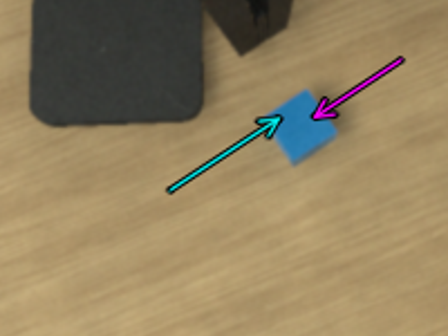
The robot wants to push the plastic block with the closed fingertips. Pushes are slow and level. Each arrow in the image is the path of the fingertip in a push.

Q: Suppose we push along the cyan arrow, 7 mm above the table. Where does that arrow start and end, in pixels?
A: From (170, 190) to (278, 118)

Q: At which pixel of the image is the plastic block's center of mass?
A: (300, 128)

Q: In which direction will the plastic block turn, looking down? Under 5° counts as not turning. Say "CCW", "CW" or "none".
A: CW
